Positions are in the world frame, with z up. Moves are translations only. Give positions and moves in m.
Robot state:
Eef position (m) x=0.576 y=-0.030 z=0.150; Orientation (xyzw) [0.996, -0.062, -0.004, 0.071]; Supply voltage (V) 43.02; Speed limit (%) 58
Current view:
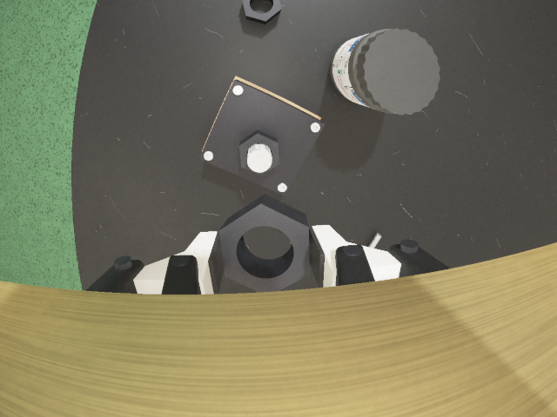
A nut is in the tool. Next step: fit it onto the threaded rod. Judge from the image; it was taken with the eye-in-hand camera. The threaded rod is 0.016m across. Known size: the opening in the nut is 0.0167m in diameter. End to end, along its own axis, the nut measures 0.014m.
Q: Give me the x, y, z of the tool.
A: x=0.576 y=-0.030 z=0.150
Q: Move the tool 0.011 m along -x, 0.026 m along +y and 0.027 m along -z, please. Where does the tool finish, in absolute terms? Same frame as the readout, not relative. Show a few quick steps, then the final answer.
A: Now at x=0.576 y=-0.030 z=0.150
Move by x=-0.011 y=0.026 z=-0.027
x: 0.576 - 0.011 = 0.565
y: -0.030 + 0.026 = -0.004
z: 0.150 - 0.027 = 0.123
=> x=0.565 y=-0.004 z=0.123
